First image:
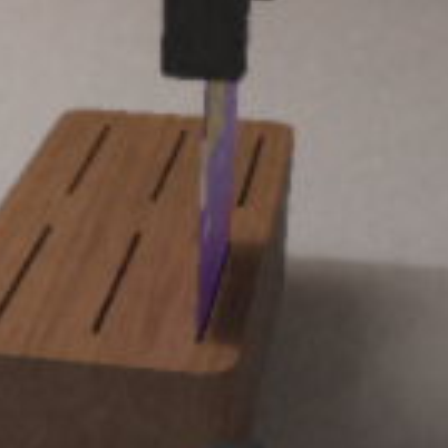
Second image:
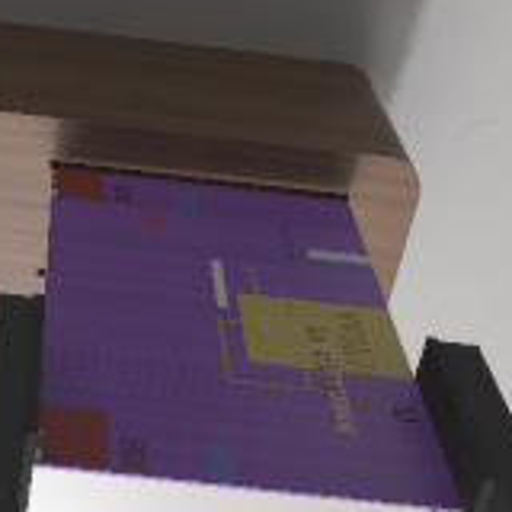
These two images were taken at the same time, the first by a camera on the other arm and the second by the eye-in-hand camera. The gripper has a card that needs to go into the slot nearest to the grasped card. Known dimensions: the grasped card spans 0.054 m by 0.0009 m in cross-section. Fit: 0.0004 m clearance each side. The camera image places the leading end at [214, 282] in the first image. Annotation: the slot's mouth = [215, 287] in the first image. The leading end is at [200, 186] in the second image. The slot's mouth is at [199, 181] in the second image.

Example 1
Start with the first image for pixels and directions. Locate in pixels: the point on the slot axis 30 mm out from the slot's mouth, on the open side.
[220, 162]
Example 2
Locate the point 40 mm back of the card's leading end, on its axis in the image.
[221, 110]
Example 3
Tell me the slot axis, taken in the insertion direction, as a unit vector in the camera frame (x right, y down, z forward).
[0.00, 0.85, 0.53]
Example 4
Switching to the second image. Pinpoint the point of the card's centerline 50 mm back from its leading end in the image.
[224, 333]
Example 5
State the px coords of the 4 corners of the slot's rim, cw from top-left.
[53, 160], [346, 194], [344, 202], [52, 169]
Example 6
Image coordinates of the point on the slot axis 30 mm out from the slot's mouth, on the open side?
[213, 262]
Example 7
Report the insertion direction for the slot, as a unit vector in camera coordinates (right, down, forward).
[0.02, -0.53, 0.85]
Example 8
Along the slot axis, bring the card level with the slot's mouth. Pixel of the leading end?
[200, 182]
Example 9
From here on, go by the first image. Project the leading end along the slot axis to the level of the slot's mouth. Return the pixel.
[213, 288]
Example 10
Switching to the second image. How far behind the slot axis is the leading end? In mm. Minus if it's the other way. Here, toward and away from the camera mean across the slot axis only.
0.3
